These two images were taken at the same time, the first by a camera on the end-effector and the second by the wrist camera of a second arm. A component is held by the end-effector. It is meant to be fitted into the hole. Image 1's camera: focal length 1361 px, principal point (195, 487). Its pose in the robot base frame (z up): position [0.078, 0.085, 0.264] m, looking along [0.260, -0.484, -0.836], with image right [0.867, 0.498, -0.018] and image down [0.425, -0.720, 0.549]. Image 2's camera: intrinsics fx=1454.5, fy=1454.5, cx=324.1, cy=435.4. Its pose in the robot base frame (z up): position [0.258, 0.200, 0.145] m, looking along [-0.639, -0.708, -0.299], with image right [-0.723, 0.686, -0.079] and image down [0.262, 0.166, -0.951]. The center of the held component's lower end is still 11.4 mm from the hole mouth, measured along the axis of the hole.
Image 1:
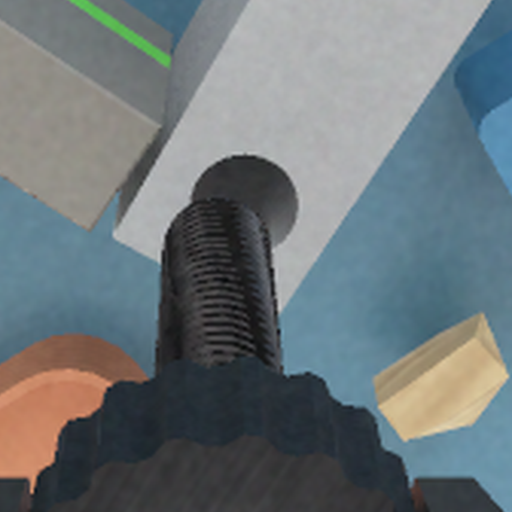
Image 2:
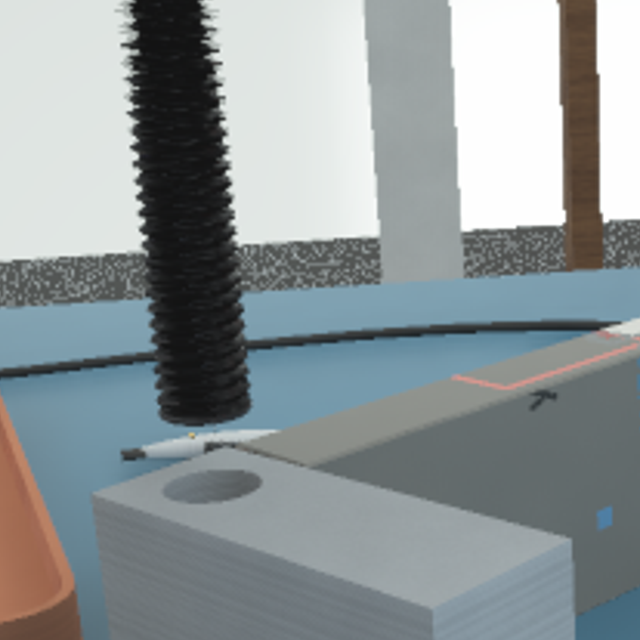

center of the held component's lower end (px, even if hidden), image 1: (216, 246)
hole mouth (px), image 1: (244, 207)
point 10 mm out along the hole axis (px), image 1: (244, 232)
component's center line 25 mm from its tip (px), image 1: (218, 319)
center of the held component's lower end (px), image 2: (205, 412)
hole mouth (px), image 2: (212, 485)
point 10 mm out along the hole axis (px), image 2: (206, 428)
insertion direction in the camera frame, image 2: [0.08, 0.95, 0.30]
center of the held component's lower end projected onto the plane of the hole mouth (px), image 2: (212, 477)
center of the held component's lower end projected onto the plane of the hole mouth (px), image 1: (217, 216)
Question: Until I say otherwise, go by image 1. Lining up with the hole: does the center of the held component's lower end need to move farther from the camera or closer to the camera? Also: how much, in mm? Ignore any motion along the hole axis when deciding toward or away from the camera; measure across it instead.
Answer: 1.4 mm closer
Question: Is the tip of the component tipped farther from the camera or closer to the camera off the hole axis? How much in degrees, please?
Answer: 1 deg farther
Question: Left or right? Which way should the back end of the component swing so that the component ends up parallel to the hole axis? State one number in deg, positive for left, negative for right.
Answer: 1
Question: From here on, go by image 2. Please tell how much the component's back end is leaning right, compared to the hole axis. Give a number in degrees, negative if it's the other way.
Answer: 1
